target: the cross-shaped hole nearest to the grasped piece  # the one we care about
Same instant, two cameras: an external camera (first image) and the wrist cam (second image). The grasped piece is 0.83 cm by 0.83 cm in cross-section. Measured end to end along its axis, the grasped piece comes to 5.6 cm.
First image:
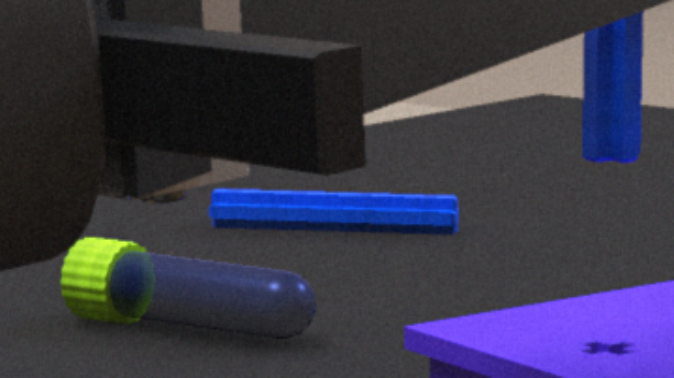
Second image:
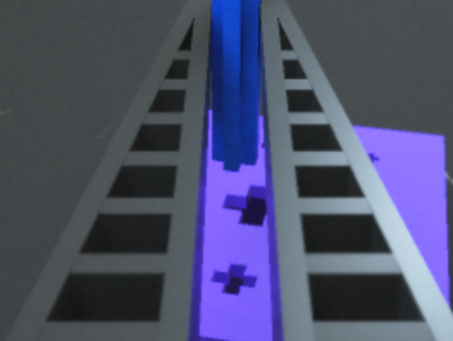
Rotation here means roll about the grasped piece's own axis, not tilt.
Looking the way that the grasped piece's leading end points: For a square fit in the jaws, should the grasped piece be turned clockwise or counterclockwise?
Counterclockwise
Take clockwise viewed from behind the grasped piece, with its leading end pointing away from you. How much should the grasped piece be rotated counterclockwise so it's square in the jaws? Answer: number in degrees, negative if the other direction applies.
11
